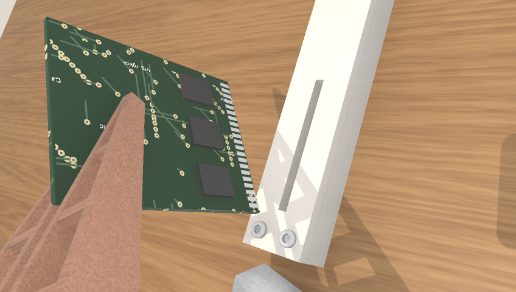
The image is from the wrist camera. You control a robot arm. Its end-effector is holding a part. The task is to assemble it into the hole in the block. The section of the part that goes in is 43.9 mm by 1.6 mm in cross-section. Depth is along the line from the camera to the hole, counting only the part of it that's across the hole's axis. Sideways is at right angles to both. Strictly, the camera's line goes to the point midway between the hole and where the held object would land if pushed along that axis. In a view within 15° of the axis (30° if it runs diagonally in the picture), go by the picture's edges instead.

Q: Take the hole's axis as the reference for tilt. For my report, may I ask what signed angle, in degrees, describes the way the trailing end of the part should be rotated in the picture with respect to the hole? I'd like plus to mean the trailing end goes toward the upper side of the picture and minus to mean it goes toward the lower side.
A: +11°
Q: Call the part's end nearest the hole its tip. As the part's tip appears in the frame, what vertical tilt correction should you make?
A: Tip tilted down
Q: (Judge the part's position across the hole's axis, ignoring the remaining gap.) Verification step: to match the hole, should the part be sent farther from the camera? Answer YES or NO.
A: NO
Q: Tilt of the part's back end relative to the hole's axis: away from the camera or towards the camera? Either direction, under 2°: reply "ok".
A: ok
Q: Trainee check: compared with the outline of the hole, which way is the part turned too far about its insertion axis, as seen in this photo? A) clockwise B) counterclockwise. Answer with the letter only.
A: B
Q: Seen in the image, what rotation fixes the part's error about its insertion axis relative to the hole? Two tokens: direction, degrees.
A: clockwise 32
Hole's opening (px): (301, 143)
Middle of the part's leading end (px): (241, 143)
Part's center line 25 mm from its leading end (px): (174, 129)
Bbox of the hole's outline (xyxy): [278, 79, 323, 211]
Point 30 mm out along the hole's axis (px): (247, 108)
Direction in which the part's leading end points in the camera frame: [0.66, 0.15, 0.73]
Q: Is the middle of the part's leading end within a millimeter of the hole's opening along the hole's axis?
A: No
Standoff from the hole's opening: 18 mm
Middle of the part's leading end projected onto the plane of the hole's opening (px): (273, 161)
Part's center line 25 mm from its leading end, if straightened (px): (182, 112)
